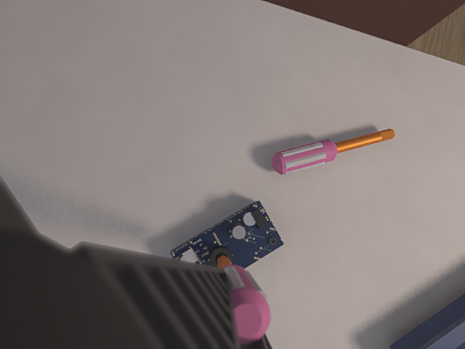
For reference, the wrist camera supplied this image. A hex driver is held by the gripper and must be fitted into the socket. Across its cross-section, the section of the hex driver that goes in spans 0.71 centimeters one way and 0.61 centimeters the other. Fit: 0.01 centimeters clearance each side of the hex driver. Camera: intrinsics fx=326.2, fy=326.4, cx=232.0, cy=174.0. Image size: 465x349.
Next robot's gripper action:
Twist the hex driver 5° clockwise, as seen from its tail end. Then guide it straight in.
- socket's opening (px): (221, 258)
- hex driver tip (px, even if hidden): (223, 261)
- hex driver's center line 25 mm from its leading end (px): (227, 272)
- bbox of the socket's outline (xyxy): [215, 252, 227, 265]
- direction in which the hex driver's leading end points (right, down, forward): [-0.10, 0.08, 0.99]
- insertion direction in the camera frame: [-0.13, 0.10, 0.99]
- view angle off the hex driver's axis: 11°

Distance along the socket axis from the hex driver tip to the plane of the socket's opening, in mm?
Can't tell exactly when looking along the axis: roughly 2 to 22 mm. A look from the side would settle it.
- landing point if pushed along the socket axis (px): (221, 258)
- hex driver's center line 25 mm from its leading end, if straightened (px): (228, 271)
